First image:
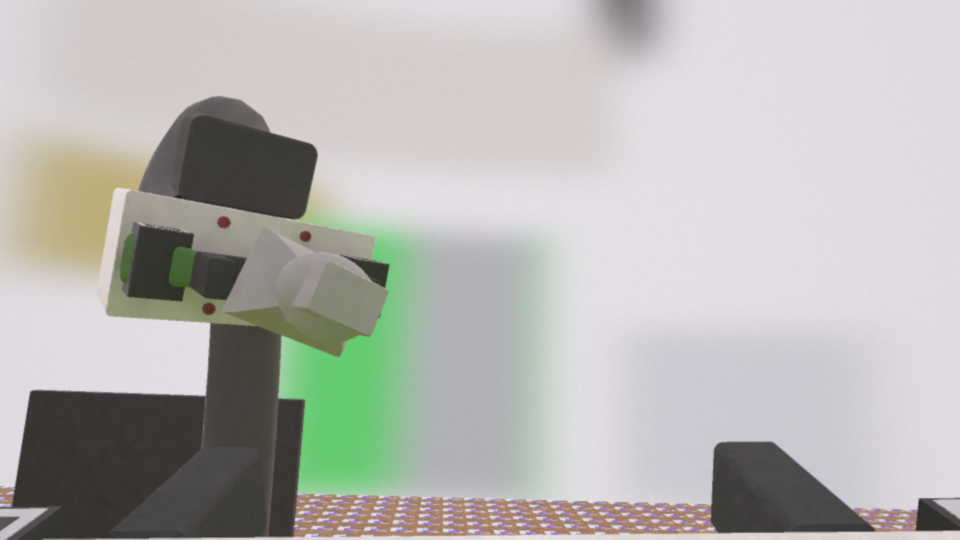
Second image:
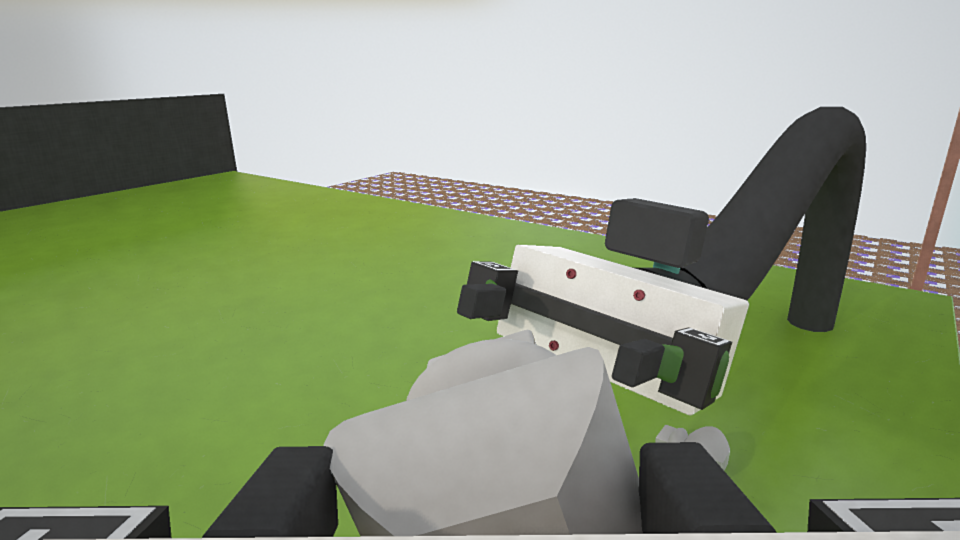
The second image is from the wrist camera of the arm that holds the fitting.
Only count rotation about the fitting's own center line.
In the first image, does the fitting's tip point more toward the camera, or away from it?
Toward

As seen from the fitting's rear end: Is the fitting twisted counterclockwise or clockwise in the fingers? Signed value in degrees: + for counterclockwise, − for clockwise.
+18

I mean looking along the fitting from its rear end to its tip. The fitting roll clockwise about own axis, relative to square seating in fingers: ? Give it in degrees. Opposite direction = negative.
-18

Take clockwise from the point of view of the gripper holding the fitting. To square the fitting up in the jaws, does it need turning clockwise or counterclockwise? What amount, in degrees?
18 deg clockwise

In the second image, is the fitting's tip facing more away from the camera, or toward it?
Away
